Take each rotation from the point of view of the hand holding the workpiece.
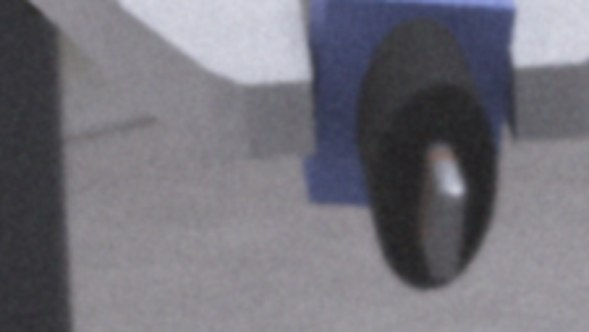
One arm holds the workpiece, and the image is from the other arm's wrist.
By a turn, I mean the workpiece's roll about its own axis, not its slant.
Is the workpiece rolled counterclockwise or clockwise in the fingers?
counterclockwise
